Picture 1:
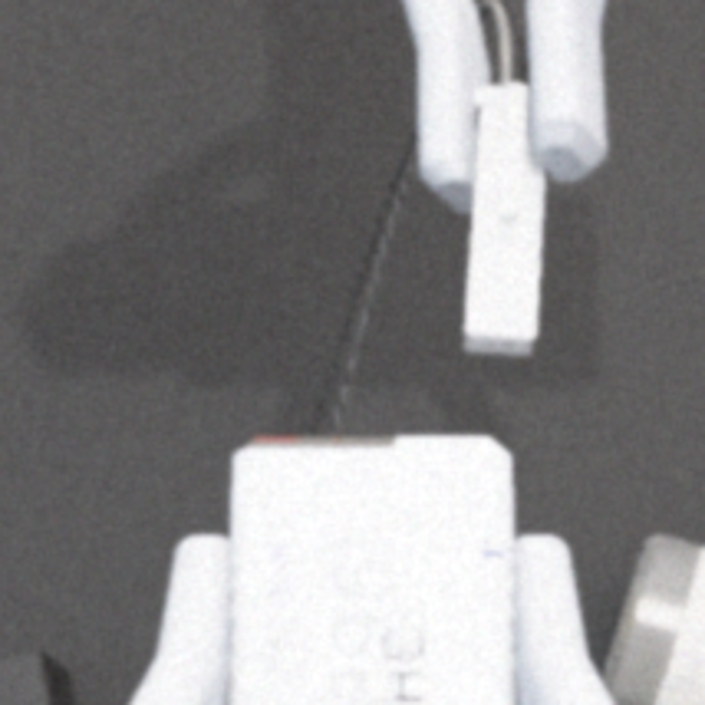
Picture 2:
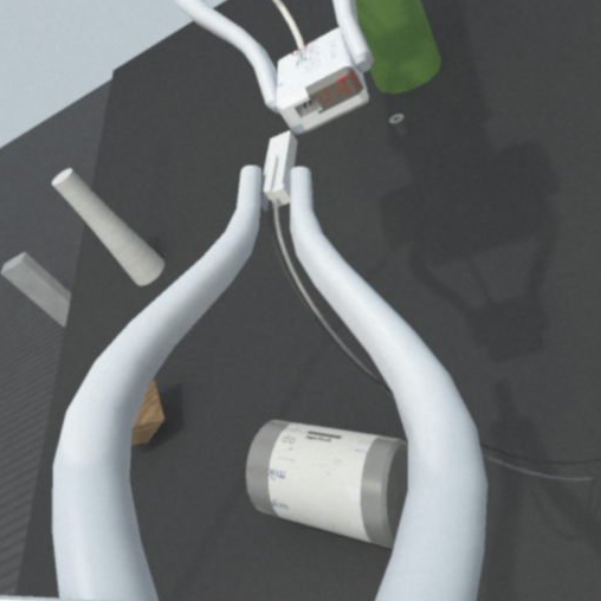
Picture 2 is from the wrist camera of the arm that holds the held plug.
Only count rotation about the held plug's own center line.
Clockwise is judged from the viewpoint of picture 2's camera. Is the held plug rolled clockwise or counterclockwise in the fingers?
Counterclockwise
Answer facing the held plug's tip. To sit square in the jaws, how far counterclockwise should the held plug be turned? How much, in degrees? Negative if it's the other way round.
31.4
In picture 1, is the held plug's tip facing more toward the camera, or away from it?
Toward
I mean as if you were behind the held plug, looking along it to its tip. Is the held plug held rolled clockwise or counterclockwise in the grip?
Counterclockwise
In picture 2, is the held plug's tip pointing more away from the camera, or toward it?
Away
